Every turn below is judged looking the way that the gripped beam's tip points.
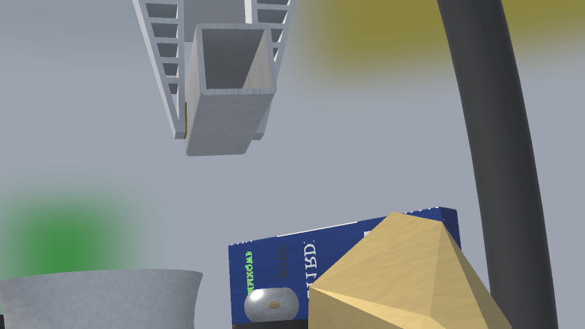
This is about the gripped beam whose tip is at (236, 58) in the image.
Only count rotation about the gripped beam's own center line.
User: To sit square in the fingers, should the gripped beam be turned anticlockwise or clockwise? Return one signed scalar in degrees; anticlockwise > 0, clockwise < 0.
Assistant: 3
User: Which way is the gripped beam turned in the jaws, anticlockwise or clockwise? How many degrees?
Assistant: 3° clockwise
